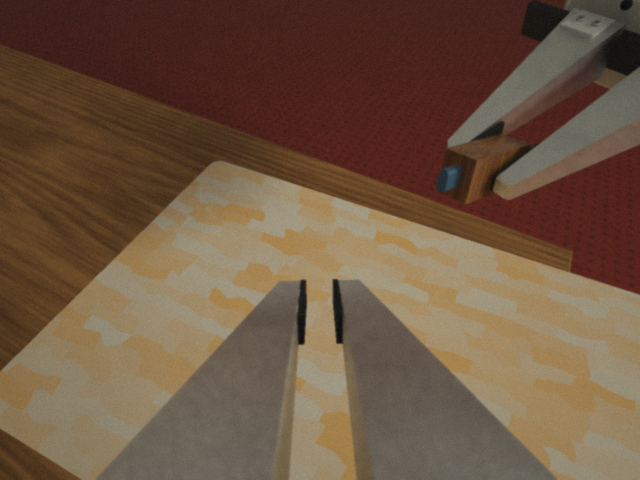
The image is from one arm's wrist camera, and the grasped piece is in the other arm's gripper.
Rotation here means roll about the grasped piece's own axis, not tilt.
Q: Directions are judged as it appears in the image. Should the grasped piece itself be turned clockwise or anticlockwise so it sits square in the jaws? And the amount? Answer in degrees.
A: Clockwise, 12 deg

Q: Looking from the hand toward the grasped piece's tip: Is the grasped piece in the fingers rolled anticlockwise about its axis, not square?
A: No

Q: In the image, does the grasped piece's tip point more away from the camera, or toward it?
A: Toward
